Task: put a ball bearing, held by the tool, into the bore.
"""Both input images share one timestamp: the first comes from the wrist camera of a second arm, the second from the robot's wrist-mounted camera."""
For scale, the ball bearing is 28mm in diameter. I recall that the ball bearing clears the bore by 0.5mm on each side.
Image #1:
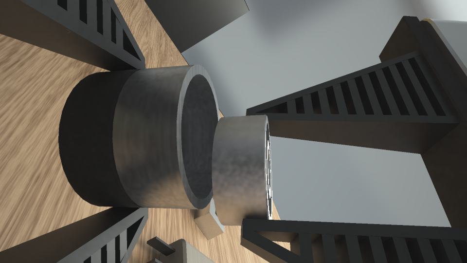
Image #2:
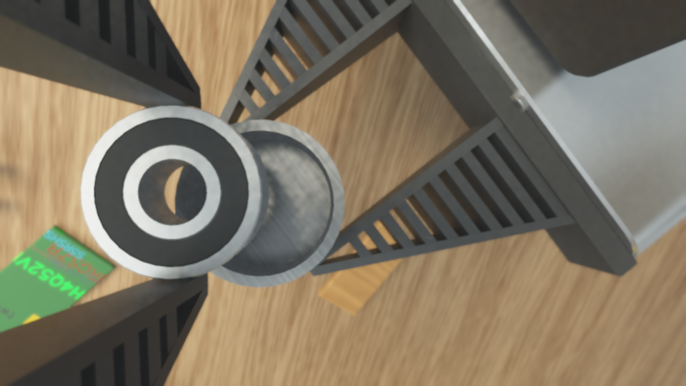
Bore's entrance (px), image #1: [204, 136]
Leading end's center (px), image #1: [225, 169]
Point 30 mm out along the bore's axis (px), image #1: [337, 133]
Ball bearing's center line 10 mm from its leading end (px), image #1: [263, 168]
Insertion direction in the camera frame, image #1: [-0.98, 0.03, 0.19]
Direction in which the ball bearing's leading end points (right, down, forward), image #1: [-0.98, 0.04, 0.18]
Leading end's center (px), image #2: [194, 192]
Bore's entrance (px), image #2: [261, 203]
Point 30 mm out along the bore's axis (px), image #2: [230, 204]
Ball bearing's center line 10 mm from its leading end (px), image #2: [175, 192]
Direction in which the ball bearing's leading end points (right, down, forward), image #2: [-0.09, 0.01, 1.00]
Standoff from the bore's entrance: 3 mm
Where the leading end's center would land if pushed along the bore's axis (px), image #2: [198, 192]
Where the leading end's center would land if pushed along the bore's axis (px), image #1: [214, 169]

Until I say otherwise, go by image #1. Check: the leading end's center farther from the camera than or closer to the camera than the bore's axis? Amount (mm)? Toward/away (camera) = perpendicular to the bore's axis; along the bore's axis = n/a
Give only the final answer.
Farther, 9 mm

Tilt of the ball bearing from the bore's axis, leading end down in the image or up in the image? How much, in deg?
Down, 1°

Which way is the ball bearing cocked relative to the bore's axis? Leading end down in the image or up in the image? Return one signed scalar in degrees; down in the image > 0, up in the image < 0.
+1

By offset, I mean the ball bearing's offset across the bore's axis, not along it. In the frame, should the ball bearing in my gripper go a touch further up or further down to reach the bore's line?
up

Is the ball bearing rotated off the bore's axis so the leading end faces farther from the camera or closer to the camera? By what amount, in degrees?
0°
